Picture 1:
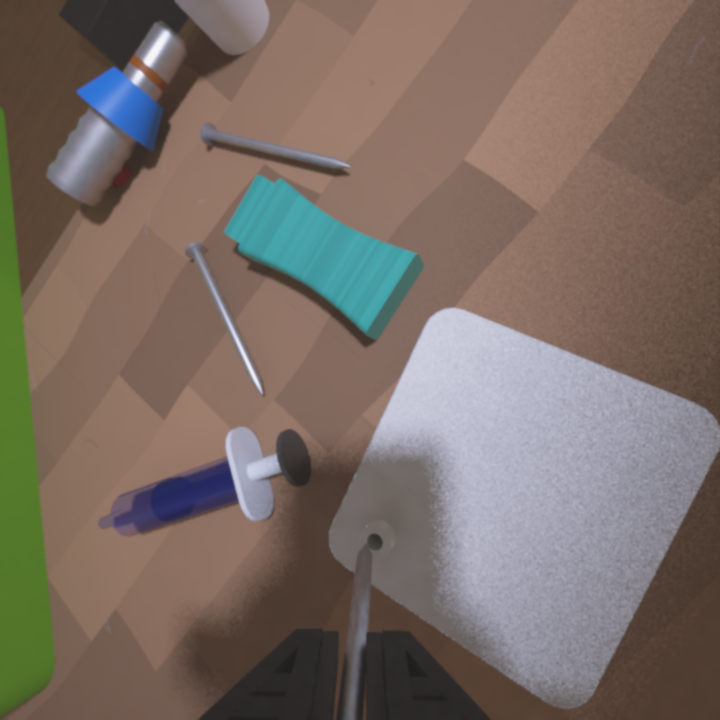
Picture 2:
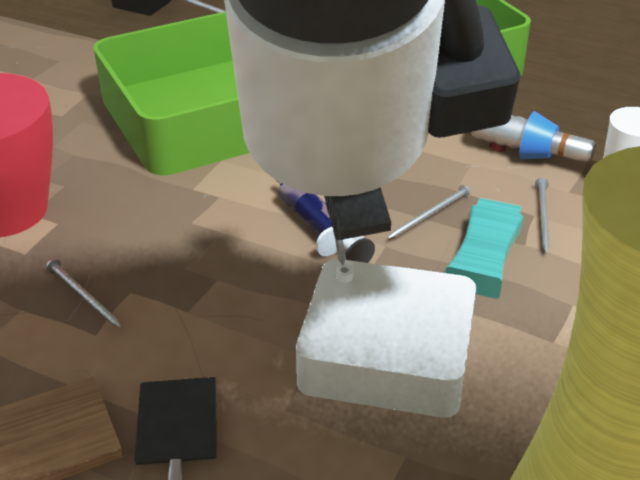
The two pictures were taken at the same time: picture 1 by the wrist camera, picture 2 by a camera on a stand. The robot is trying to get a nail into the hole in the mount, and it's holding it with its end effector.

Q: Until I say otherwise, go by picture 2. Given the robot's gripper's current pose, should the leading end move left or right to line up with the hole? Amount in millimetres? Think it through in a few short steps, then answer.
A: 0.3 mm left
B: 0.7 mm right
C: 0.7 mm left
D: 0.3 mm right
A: Leading end at [343, 265], hole at [344, 269]
Gap along the axis ≈ 1.3 mm
Pushed straight in, it lands at [342, 267]
Its miss has a component of 1.7 px left
Scale that way ≈ 2.37 px/mm
Offset = 1.7 / 2.37 = 0.7 mm
=> B

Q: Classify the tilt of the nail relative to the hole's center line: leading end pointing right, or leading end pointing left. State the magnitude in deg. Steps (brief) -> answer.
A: Leading end at [343, 265]
10 mm back along its center line: [340, 252]
If it were straight, that would be at [343, 246]
The difference has a component of 2.2 px left
At about 2.41 px/mm, that's 2.2 / 2.41 = 0.9 mm
Its tail end leans asin(0.9 / 10) = 5° that way, so its leading end points right
=> right, 5°

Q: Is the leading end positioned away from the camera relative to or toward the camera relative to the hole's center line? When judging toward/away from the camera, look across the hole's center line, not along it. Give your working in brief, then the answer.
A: Picture 2: leading end at [343, 265], hole at [344, 269]
Picture 1: leading end at [366, 544], hole at [374, 542]
Let g be the gap along the axis, d the offset away from picture 2's camera, and s the offset to the right in picture 2
s ≈ -0.7 mm
In picture 2 it looks 2.0 mm out along the axis: 0.76 g + 0.65 d = 2.0
In picture 1 it looks -1.1 mm across the axis (right is positive): -0.91 d - 0.42 s = -1.1
Solving: g = 1.3 mm, d = 1.5 mm
=> away

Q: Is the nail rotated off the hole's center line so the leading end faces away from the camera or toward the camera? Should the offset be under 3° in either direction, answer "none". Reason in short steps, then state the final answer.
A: Leading end at [343, 265]
10 mm back along its center line: [340, 252]
If it were straight, that would be at [343, 246]
The difference has a component of 4.3 px toward the camera
At about 1.53 px/mm, that's 4.3 / 1.53 = 2.8 mm
Its tail end leans asin(2.8 / 10) = 16° that way, so its leading end points away from the camera
=> away

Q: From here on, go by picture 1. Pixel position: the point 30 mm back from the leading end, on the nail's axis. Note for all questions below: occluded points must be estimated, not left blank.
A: [356, 647]

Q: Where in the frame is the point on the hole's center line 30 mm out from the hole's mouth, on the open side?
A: [320, 604]

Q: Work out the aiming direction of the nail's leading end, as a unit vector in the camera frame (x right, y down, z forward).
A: [0.06, -0.07, 1.00]

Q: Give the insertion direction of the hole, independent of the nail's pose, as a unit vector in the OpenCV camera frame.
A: [0.31, 0.09, 0.95]

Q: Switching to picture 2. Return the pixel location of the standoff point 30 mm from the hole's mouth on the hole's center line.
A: [345, 213]

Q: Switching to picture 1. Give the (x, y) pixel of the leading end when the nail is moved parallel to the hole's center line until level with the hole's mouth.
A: [367, 542]

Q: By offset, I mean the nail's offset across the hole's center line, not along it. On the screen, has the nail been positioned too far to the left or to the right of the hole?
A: It has been positioned too far to the left.

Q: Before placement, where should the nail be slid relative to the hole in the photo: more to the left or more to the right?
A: It should be slid more to the right.
